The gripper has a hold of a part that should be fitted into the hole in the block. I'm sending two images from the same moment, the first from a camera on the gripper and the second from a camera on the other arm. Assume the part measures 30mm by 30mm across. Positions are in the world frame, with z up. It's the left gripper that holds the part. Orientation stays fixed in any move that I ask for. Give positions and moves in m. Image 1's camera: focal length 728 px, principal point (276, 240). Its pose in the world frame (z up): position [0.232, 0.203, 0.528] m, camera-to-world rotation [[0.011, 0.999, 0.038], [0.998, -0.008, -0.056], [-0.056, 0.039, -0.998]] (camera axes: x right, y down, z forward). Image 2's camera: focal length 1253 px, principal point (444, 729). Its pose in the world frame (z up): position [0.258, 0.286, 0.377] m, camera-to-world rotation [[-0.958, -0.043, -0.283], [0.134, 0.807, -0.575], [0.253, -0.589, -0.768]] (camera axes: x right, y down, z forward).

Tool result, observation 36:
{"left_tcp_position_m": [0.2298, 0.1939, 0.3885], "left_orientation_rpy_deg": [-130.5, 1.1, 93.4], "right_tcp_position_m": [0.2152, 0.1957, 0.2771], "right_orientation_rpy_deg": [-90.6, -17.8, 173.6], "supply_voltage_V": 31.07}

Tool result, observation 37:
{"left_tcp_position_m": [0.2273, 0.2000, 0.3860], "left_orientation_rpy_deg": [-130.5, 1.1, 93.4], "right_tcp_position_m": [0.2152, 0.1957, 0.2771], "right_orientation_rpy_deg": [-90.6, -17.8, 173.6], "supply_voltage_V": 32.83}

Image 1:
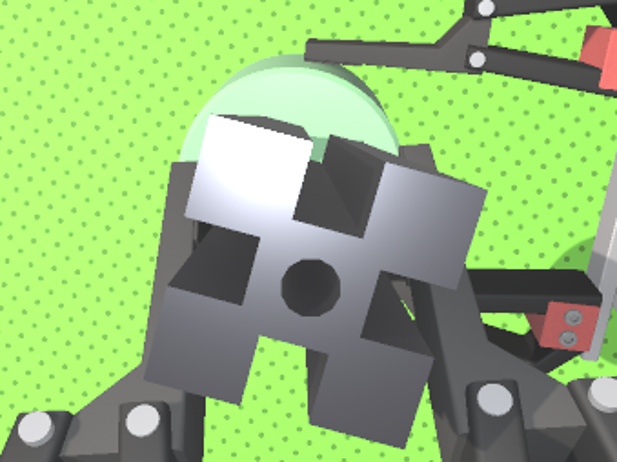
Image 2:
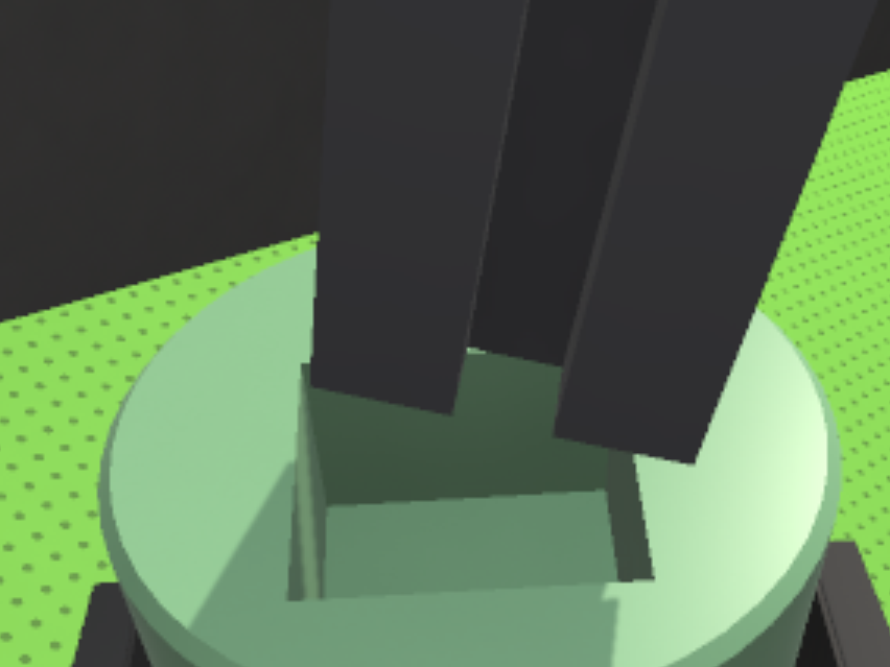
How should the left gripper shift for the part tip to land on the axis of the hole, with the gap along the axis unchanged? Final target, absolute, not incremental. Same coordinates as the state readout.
[0.2329, 0.2011, 0.3842]
